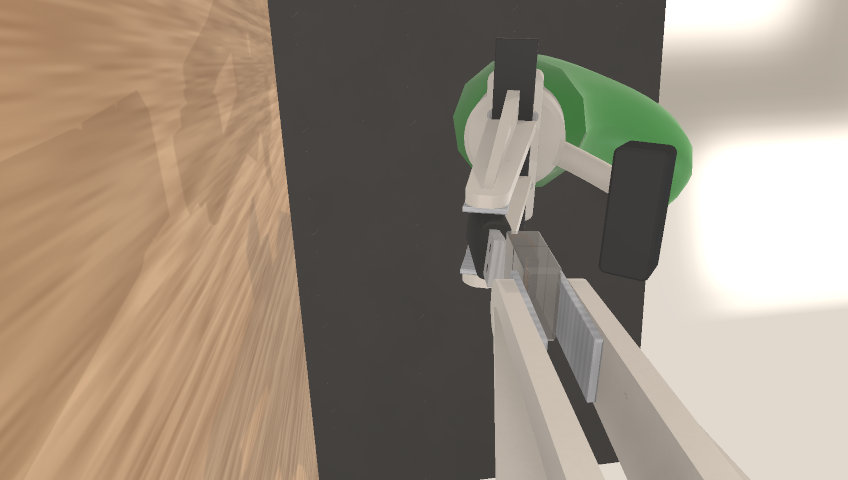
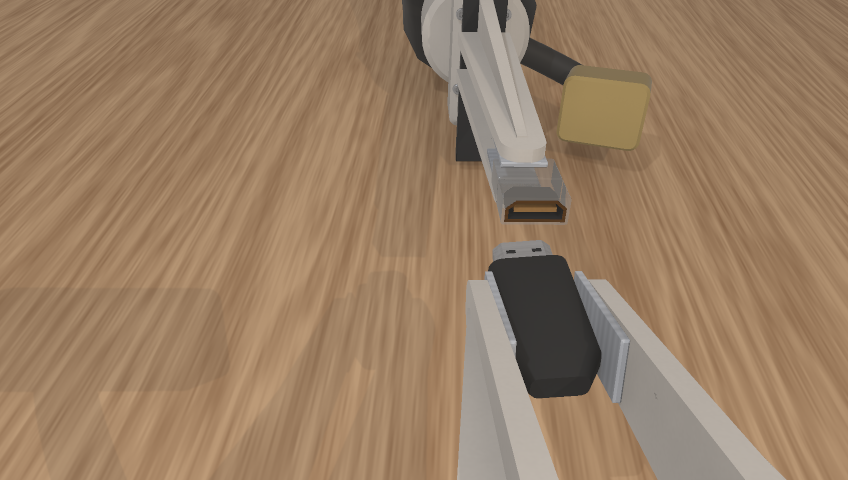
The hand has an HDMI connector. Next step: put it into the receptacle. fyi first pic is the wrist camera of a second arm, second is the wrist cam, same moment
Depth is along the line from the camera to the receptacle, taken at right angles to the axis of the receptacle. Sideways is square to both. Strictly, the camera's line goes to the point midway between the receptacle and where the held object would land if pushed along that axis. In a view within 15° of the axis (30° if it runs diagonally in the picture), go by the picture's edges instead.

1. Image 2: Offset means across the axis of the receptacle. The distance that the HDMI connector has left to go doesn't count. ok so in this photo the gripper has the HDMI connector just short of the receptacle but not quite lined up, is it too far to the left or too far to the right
too far to the left

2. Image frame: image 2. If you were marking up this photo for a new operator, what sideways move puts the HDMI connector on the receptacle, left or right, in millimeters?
Right, 6.3 mm

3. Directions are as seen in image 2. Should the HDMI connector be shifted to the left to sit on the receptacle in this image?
No

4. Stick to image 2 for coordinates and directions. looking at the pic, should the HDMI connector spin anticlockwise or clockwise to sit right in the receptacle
clockwise

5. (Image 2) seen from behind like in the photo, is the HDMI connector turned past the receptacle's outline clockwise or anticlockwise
anticlockwise

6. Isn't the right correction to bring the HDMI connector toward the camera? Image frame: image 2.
Yes

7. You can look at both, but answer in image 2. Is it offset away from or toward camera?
Away

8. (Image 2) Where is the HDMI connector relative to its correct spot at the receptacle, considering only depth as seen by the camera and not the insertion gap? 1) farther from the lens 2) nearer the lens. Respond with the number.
1
